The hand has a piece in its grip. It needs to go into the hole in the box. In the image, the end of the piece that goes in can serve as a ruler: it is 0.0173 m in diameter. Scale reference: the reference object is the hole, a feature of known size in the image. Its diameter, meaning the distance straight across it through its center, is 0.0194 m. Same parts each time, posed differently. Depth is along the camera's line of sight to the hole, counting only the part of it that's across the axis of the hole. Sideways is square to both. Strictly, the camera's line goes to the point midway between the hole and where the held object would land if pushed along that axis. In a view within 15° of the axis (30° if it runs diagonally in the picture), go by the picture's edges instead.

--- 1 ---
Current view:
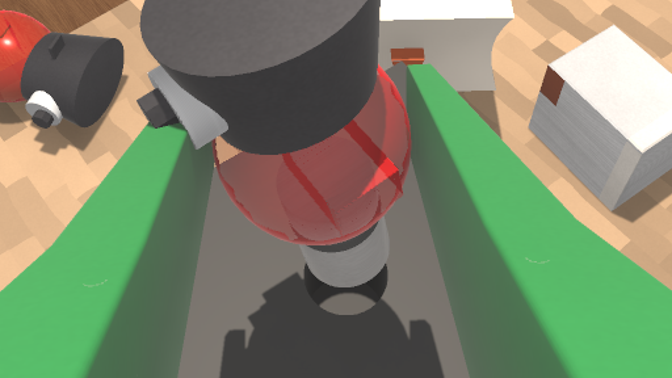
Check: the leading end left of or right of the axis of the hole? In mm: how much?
right, 0.3 mm
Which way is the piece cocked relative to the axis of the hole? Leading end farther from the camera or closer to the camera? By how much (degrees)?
closer, 1°
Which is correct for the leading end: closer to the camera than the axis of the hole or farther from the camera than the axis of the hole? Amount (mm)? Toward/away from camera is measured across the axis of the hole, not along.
closer, 6.5 mm
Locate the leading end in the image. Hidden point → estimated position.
(347, 248)
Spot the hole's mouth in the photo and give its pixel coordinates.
(345, 274)
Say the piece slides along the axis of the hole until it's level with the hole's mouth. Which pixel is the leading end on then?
(346, 301)

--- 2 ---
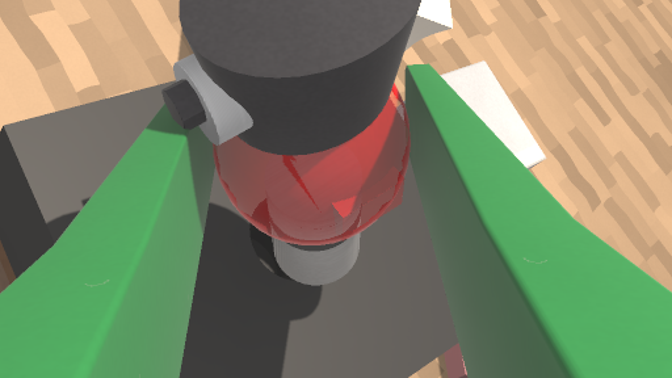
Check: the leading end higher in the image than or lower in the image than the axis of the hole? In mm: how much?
lower, 4.8 mm
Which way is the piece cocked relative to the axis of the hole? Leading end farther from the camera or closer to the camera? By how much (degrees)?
farther, 22°
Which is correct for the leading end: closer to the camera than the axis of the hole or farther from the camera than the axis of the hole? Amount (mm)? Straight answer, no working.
closer, 4.4 mm
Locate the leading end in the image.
(316, 246)
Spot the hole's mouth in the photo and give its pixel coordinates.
(290, 236)
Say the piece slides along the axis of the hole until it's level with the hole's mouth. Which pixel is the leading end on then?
(289, 265)

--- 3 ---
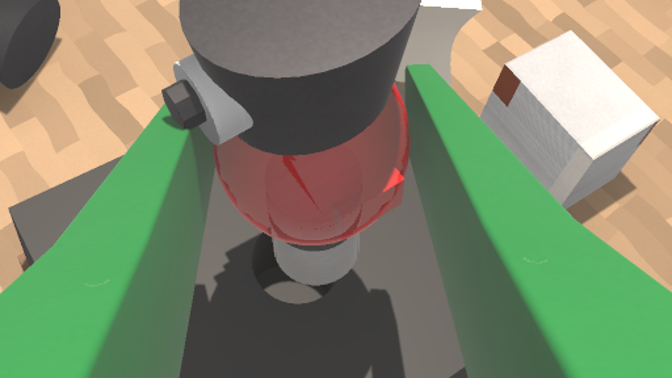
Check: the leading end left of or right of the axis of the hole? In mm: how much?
right, 3.4 mm
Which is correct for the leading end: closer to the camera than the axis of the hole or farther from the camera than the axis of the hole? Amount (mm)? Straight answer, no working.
closer, 2.5 mm
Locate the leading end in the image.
(316, 246)
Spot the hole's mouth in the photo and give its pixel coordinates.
(296, 260)
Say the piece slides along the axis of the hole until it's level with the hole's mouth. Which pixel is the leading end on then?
(309, 274)

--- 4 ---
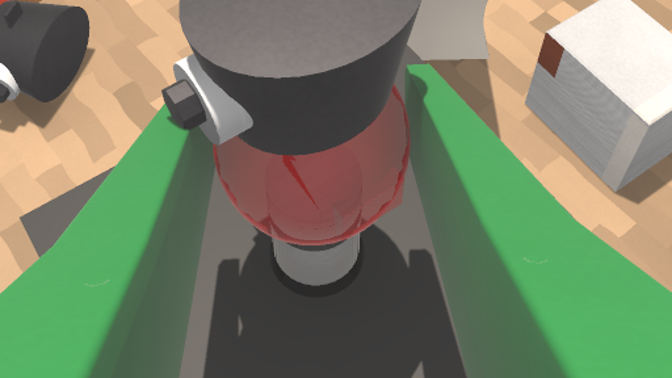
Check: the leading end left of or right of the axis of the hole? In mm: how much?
0.0 mm
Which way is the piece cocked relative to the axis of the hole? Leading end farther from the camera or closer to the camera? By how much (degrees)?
0°
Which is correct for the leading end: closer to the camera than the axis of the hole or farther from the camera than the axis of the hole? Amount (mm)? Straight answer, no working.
0.0 mm
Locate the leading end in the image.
(316, 246)
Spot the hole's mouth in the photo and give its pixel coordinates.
(316, 251)
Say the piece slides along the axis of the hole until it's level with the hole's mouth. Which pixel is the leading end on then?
(316, 251)
